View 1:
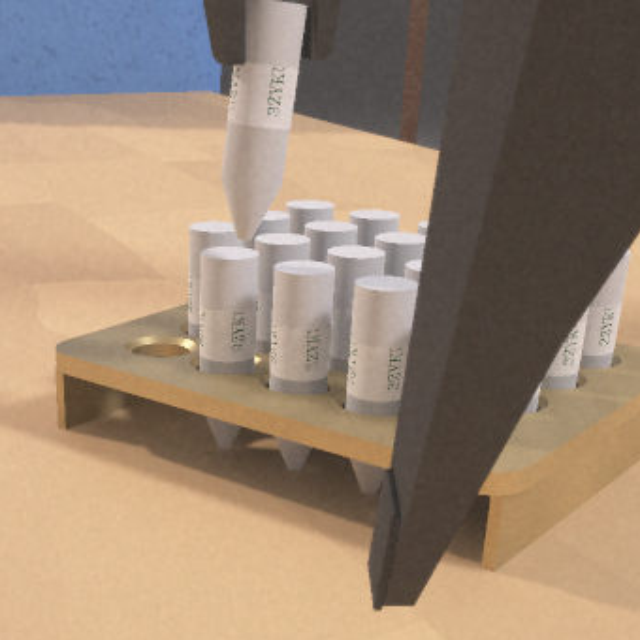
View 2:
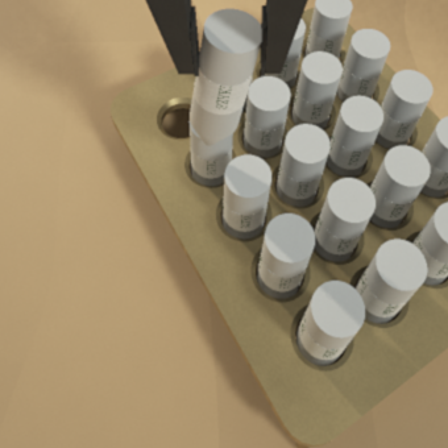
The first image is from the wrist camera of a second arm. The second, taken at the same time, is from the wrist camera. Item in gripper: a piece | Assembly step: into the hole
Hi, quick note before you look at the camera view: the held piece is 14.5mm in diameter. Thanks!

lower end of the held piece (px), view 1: [243, 238]
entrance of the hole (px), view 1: [161, 346]
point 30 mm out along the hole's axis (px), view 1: [160, 233]
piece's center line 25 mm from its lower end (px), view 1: [258, 128]
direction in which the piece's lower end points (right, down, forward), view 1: [-0.12, 0.90, 0.41]
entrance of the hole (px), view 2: [182, 118]
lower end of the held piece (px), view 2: [209, 140]
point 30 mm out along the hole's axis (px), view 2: [178, 70]
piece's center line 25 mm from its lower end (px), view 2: [219, 93]
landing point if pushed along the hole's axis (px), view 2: [209, 190]
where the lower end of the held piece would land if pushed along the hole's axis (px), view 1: [240, 375]

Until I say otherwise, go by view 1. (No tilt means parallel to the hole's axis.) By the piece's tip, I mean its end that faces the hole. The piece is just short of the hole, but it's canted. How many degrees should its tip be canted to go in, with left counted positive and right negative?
-6.0°

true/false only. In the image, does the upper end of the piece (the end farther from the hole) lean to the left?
false

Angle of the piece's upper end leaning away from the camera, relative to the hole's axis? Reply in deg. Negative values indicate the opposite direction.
+2.8

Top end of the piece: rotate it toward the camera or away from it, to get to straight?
Toward

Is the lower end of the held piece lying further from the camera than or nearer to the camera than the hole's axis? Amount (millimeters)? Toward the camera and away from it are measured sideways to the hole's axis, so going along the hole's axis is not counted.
25 mm nearer

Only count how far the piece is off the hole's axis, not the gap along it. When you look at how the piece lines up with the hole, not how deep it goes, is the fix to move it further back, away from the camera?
Yes

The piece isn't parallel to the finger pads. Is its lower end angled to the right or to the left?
left

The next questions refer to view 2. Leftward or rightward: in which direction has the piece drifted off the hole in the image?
Rightward

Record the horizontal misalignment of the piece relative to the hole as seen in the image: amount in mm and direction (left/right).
9 mm right
